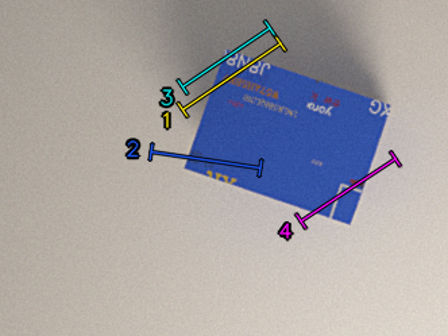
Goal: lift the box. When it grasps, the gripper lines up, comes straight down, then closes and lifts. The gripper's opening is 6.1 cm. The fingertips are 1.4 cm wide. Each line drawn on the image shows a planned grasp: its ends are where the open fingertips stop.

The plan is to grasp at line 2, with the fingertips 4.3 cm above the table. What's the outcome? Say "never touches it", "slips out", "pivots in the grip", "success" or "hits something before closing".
hits something before closing
